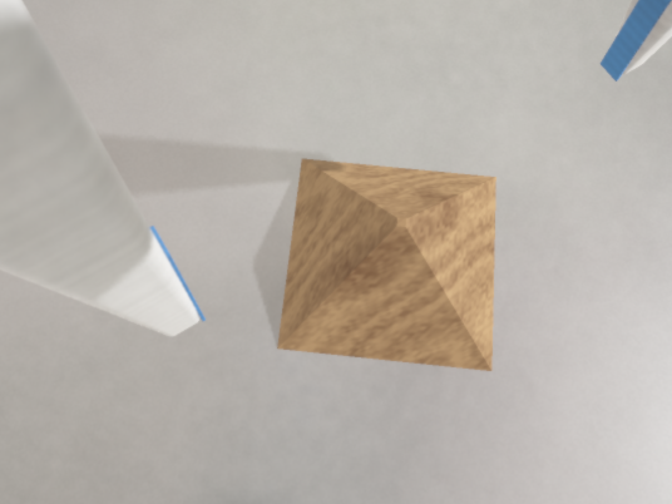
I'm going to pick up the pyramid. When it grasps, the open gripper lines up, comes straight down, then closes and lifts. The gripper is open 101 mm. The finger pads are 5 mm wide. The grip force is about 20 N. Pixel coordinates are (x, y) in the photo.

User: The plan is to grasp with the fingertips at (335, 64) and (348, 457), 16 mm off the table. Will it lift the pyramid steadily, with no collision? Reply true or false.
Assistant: false
